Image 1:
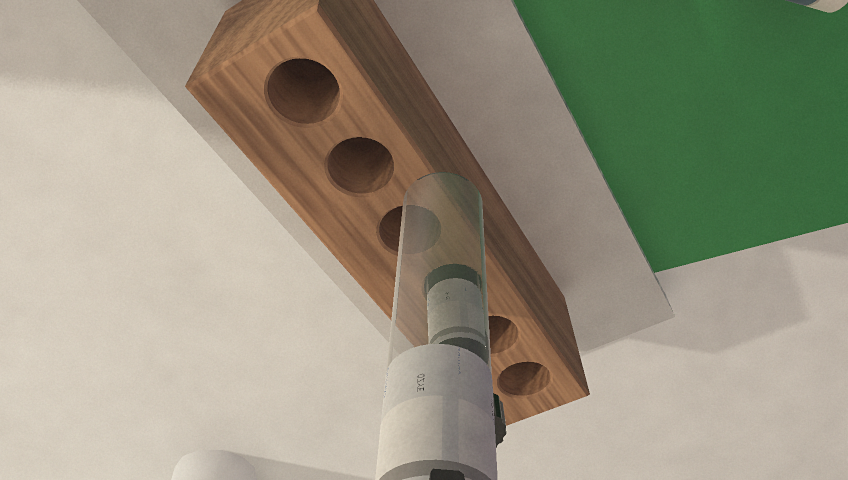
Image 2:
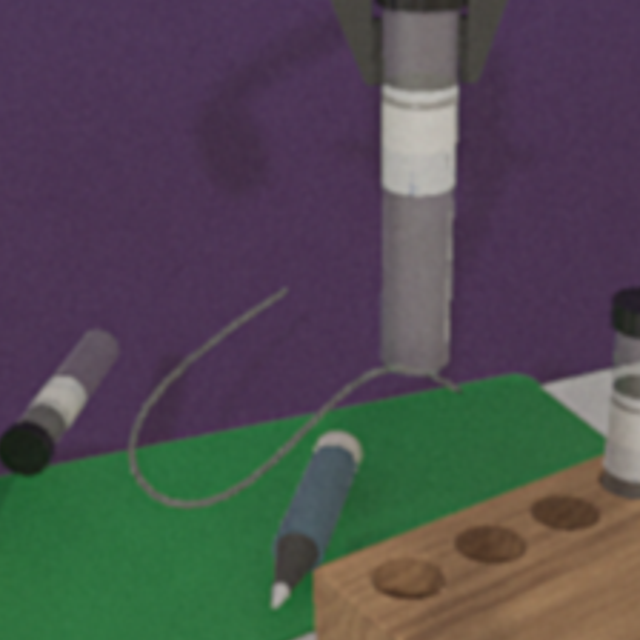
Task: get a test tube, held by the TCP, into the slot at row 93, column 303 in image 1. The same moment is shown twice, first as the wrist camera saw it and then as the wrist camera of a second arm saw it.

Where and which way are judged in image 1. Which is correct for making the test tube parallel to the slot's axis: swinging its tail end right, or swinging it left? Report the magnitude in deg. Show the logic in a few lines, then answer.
Tip at (442, 202)
50 mm back along its center line: (438, 377)
If it were straight, that would be at (456, 378)
The difference has a component of 17.3 px left
At about 5.98 px/mm, that's 17.3 / 5.98 = 2.9 mm
Its tail end leans asin(2.9 / 50) = 3° that way, so its tip points right
=> Right, 3°
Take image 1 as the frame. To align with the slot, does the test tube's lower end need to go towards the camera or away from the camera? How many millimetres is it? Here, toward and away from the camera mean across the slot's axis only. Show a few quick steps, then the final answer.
Image 1: tip at (442, 202), slot at (303, 93)
Image 2: tip at (414, 361), slot at (408, 576)
Let g be the gap along the axis, d the offset away from image 1's camera, and s the offset to the right in image 1
s ≈ 35.5 mm
In image 1 it looks 15.1 mm out along the axis: 0.47 g + 0.87 d - 0.17 s = 15.1
In image 2 it looks 56.3 mm out along the axis: 0.82 g + 0.57 s = 56.3
Solving: g = 44.0 mm, d = 0.5 mm
=> Towards, 0.5 mm
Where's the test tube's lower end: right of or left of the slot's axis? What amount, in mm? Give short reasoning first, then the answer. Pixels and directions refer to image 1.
Tip at (442, 202), slot at (303, 93)
Gap along the axis ≈ 43.9 mm
Pushed straight in, it lands at (435, 108)
Its miss has a component of 132.8 px right
Scale that way ≈ 3.74 px/mm
Offset = 132.8 / 3.74 = 35.5 mm
=> Right, 35.5 mm
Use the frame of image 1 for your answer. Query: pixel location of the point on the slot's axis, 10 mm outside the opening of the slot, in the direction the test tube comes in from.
(299, 111)
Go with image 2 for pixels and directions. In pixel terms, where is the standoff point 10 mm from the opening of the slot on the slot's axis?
(409, 542)
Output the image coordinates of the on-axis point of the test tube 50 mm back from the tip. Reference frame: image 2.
(418, 185)
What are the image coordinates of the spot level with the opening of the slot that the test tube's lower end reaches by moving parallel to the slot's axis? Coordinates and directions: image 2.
(411, 502)
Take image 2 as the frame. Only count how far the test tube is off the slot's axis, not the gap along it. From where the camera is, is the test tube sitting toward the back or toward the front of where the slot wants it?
back
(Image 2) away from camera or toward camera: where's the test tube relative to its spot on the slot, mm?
away from camera, 35.5 mm
